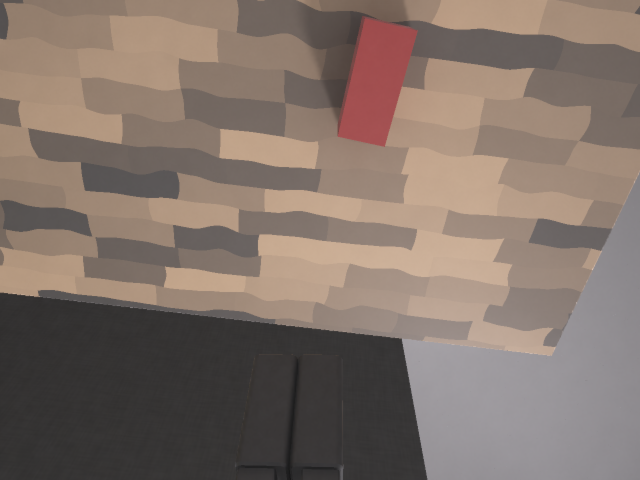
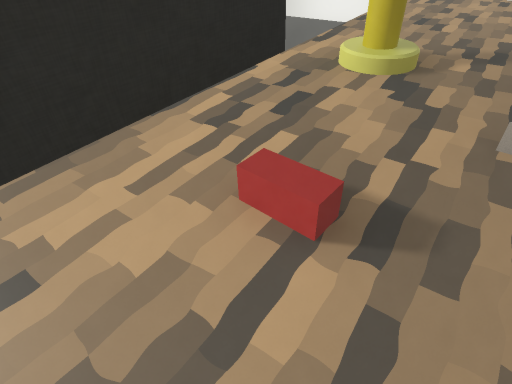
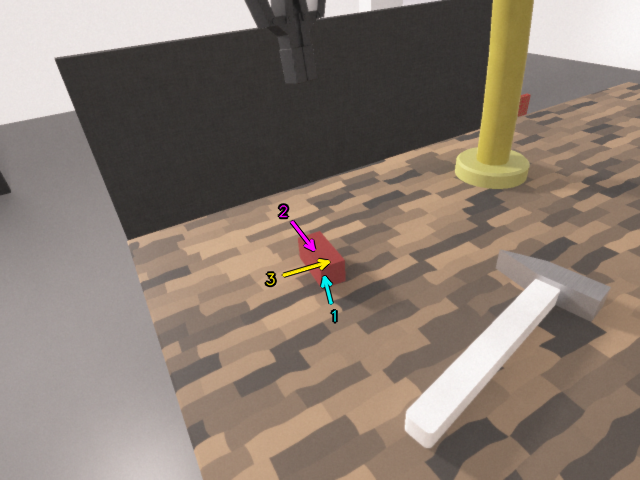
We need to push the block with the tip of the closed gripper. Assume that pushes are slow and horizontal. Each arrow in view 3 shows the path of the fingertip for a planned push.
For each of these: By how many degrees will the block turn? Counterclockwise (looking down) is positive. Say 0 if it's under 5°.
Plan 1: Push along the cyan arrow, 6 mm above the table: 0
